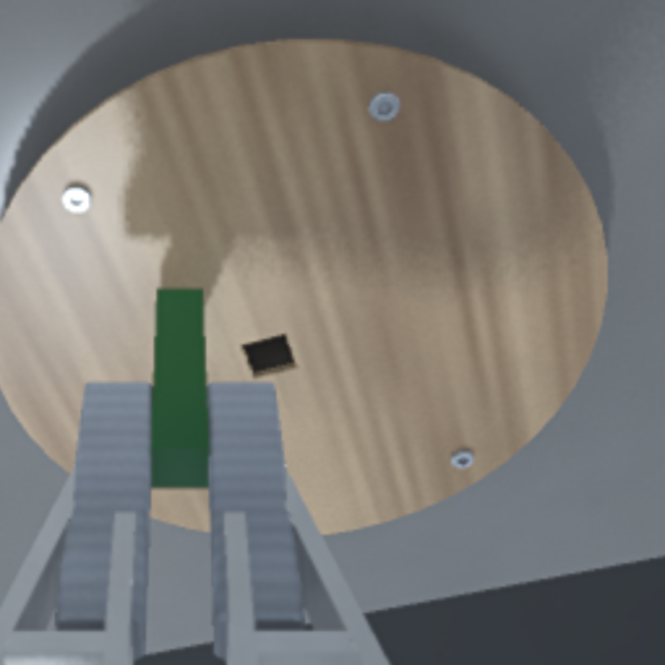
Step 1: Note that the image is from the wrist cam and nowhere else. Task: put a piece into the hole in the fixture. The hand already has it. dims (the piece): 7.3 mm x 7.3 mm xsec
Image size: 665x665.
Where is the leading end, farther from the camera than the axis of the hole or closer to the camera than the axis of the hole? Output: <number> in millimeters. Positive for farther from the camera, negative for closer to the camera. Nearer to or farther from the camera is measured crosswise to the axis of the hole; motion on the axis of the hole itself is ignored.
-13.8
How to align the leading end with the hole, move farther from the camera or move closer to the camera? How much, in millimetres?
13.8 mm farther
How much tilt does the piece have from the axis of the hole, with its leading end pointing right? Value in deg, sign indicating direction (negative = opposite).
-0.4
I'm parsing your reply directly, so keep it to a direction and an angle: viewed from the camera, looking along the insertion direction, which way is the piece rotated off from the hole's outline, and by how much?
clockwise 18.8°
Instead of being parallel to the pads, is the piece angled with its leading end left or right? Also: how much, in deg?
0.0°
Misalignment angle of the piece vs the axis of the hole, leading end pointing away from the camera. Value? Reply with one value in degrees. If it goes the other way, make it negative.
0.1
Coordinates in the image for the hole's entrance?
(269, 357)
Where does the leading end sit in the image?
(179, 307)
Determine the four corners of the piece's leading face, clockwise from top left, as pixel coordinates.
(156, 288), (203, 288), (202, 325), (156, 325)
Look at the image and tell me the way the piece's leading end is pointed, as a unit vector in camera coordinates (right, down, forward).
[0.00, -0.59, 0.81]
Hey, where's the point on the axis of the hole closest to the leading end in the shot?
(270, 369)
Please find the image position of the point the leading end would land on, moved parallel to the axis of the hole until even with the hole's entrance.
(180, 295)
